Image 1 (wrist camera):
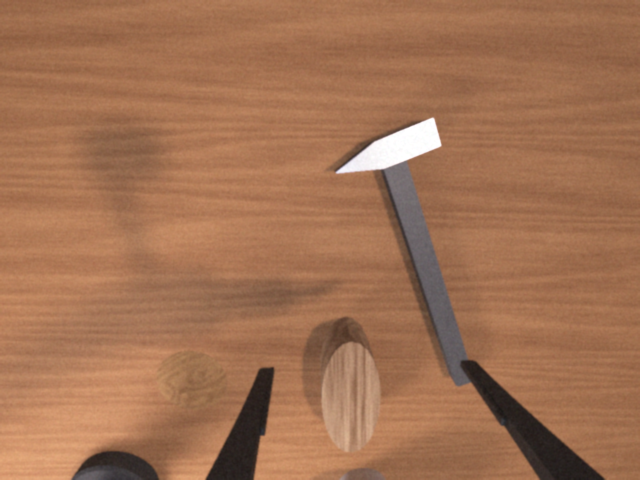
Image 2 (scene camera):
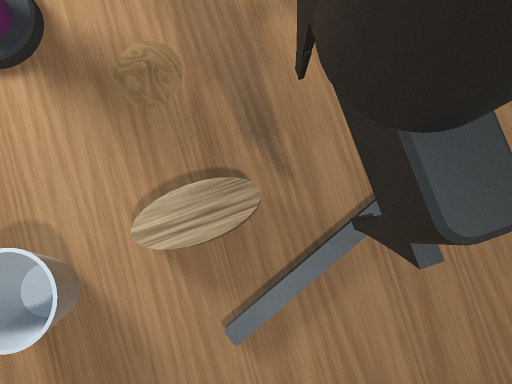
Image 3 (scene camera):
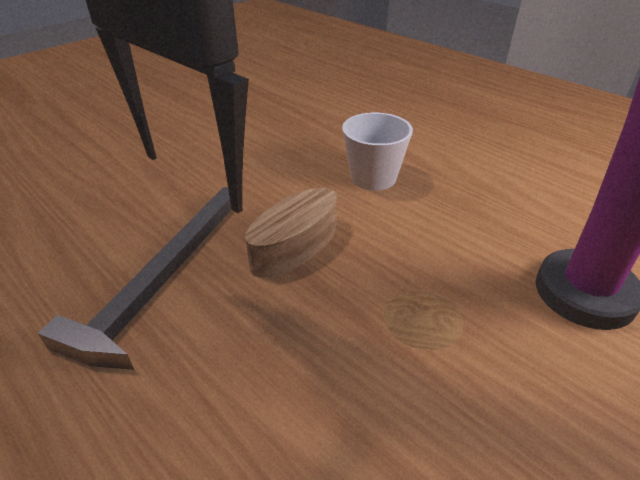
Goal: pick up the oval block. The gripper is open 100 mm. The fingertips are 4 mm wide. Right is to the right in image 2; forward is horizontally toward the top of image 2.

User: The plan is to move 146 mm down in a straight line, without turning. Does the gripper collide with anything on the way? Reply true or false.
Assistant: true
